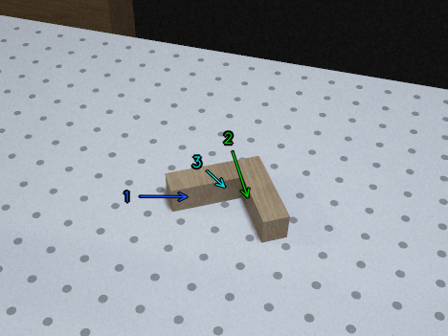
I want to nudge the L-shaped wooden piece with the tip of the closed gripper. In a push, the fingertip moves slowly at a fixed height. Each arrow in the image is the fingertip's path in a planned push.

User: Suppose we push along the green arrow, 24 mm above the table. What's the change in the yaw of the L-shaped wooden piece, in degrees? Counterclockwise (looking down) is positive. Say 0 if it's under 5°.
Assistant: -34
